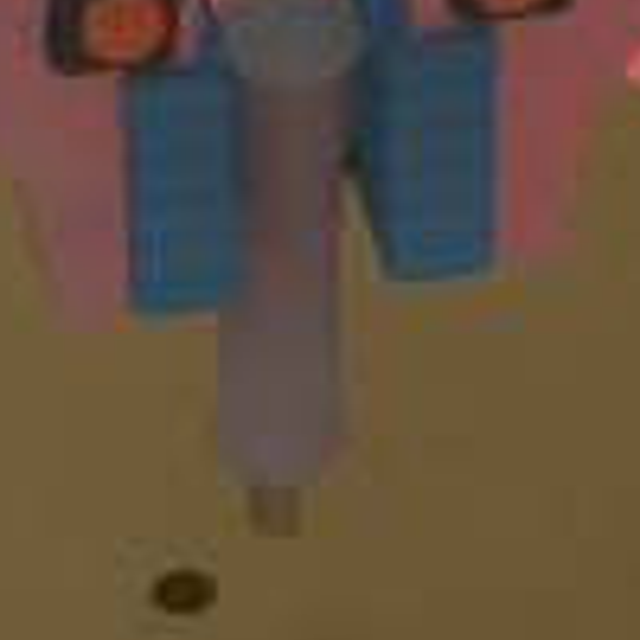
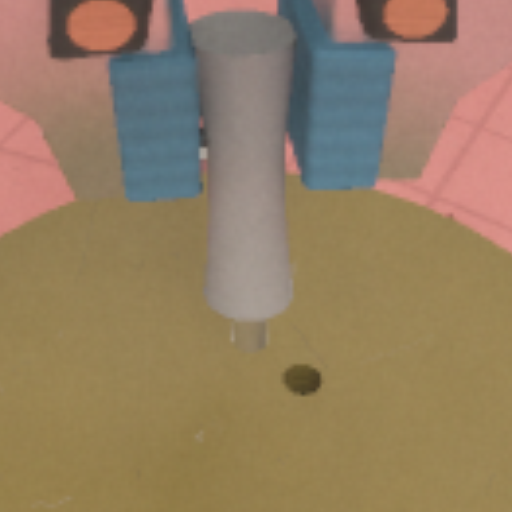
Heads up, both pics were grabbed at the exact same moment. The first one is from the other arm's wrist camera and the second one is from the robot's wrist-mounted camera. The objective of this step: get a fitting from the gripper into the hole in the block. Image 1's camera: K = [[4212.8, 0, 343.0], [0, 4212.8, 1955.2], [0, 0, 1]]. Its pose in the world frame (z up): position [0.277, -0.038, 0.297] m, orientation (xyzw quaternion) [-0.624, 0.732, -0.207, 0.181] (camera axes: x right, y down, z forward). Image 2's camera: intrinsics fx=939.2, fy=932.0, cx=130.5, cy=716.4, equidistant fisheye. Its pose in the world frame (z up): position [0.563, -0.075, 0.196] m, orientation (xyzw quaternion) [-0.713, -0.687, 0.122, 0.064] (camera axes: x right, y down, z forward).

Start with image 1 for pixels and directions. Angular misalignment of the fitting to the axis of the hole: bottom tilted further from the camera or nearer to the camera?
Further

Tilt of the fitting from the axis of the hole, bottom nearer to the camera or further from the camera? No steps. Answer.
Further

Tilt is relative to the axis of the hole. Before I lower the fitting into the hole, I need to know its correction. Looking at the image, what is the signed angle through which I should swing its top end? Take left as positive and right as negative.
2°

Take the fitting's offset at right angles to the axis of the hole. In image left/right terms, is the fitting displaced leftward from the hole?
No
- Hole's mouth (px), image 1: (184, 592)
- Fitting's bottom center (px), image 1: (276, 517)
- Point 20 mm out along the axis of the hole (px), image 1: (172, 335)
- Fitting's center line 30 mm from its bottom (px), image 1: (283, 141)
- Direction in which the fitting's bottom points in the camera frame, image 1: [-0.03, 0.43, 0.90]
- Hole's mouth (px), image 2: (302, 379)
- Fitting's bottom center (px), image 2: (249, 340)
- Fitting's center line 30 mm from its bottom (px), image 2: (243, 107)
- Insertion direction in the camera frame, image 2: [0.09, 0.26, 0.96]
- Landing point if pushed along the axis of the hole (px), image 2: (248, 373)
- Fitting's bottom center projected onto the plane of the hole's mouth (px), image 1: (277, 594)

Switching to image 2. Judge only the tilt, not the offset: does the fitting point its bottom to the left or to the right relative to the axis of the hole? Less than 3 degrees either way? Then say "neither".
neither

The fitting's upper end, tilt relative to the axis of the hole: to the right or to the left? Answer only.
Left
